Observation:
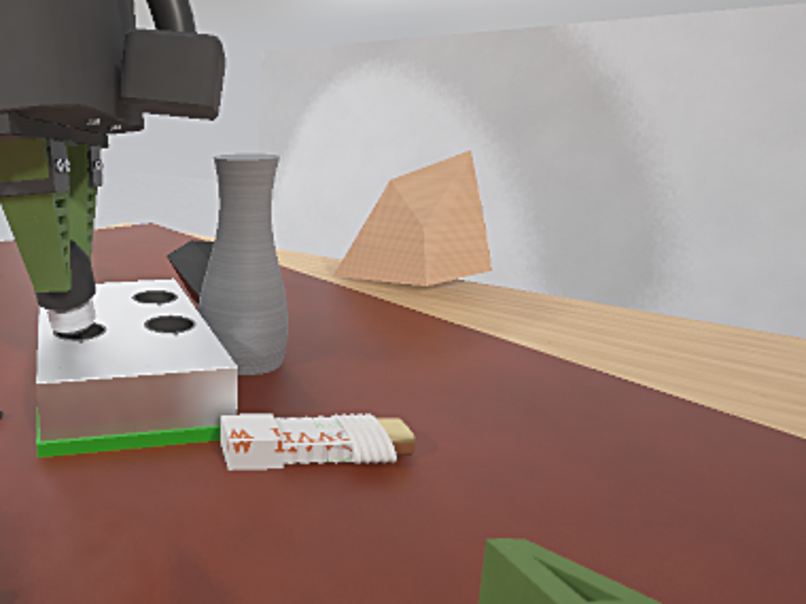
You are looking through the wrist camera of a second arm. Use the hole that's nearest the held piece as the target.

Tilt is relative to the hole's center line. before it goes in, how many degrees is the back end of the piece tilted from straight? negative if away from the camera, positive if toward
+8°
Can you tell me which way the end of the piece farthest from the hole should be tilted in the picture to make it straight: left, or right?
Right
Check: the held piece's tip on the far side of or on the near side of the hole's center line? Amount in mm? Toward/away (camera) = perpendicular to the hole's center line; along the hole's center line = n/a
Unclear from this view: somewhere between 8 mm to the near side and 2 mm to the far side. A closer look or another angle would help.
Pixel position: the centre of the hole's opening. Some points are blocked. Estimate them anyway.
[79, 330]
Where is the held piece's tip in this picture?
[74, 326]
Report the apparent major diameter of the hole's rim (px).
47
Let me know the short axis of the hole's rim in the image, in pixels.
17
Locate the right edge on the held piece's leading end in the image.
[90, 322]
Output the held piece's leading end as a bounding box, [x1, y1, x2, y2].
[58, 318, 90, 334]
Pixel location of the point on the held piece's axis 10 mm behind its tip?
[69, 304]
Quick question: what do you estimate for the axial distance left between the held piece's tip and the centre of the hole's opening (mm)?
2
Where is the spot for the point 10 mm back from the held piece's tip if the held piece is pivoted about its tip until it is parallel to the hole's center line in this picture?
[73, 302]
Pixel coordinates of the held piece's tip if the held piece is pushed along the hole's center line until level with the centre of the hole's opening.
[75, 330]
